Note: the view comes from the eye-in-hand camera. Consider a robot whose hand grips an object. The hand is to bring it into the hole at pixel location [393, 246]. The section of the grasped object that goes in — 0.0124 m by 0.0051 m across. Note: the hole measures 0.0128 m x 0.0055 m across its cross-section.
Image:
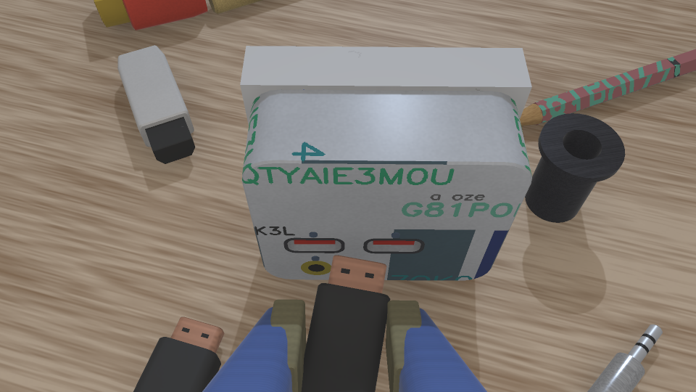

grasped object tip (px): (360, 260)
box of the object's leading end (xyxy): [333, 253, 387, 267]
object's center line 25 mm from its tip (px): (339, 373)
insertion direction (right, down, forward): [0.01, -0.83, 0.56]
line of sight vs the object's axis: 80 degrees
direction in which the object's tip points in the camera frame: [0.18, -0.95, 0.27]
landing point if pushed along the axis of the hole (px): (359, 238)
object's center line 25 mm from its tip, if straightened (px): (360, 370)
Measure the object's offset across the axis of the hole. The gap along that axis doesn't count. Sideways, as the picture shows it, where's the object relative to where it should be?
Too far left
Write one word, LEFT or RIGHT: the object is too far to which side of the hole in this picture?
LEFT
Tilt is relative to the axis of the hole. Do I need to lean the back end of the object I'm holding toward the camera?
Yes.
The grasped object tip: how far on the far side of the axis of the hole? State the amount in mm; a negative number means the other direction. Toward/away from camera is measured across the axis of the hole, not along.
-4.3
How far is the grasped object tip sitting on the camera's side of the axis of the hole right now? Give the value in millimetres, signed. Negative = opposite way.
+4.3
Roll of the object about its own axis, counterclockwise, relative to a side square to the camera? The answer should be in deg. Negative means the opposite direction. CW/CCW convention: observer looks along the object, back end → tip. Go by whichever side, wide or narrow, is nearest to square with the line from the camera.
+2
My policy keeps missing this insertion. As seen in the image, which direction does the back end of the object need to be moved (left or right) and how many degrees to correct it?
Right, 11 degrees
